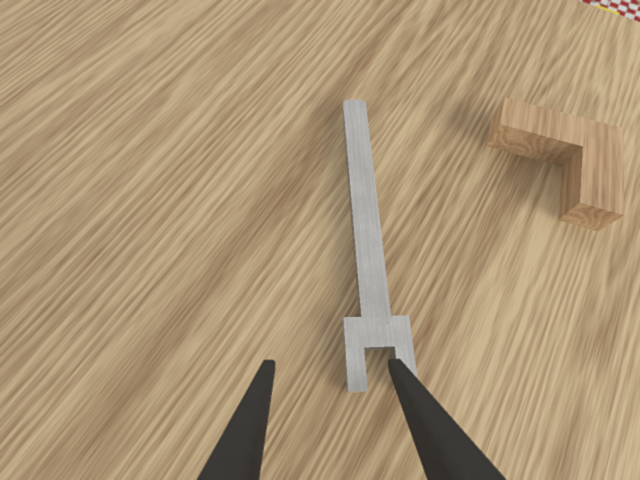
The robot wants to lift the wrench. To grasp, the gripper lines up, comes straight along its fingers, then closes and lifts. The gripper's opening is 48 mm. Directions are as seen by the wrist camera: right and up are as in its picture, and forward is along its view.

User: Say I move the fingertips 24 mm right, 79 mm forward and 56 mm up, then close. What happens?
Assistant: It's held firmly, and lifts cleanly.

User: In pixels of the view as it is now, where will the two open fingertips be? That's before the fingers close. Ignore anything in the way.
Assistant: [328, 235] and [404, 234]

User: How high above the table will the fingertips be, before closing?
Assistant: 6 mm
